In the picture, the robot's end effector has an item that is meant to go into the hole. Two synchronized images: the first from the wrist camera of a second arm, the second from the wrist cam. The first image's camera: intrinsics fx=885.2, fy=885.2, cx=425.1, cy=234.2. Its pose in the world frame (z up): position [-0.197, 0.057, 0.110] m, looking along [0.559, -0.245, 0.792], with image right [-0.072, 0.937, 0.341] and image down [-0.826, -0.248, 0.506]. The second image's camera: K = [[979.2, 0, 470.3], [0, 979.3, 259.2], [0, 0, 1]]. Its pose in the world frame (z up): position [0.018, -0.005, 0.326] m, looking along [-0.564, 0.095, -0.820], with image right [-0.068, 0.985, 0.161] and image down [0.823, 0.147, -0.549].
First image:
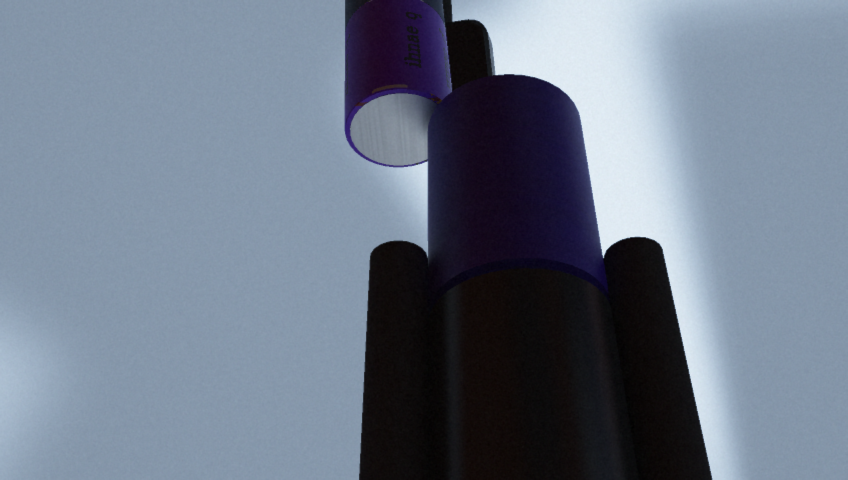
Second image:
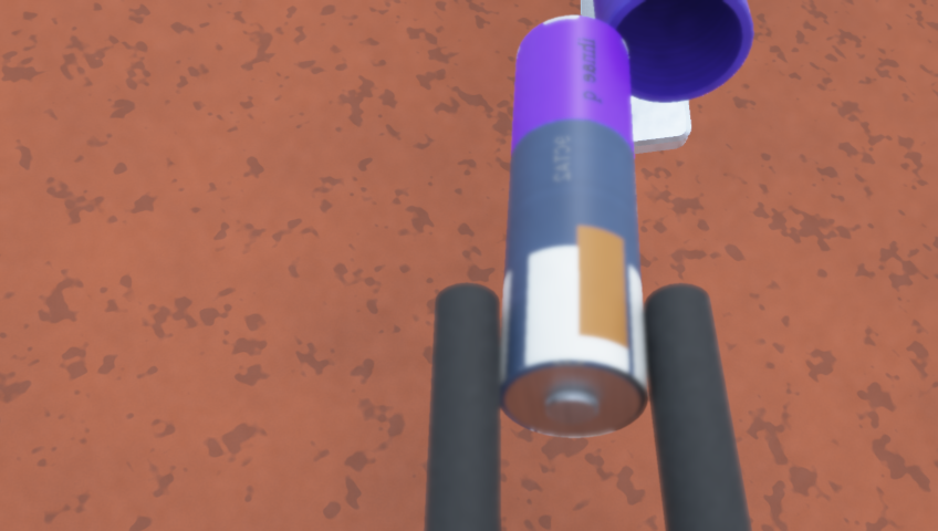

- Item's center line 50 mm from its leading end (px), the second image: (572, 304)
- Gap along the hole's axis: 1 mm
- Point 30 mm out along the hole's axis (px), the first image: (494, 17)
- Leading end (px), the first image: (400, 131)
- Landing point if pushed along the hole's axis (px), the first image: (400, 135)
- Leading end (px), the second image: (572, 60)
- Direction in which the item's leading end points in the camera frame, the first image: [0.05, 0.78, -0.62]
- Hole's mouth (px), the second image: (675, 46)
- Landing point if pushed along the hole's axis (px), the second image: (571, 56)
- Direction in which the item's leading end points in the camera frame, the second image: [0.07, -0.77, 0.63]
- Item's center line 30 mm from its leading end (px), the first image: (394, 16)
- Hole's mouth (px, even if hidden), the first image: (503, 131)

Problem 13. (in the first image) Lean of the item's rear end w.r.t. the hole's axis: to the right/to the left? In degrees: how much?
Left, 3°

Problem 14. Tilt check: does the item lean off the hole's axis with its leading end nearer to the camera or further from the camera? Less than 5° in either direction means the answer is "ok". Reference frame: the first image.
ok
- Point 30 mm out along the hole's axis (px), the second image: (701, 176)

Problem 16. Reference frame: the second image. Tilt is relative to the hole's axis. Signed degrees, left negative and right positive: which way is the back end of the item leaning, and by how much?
-3°
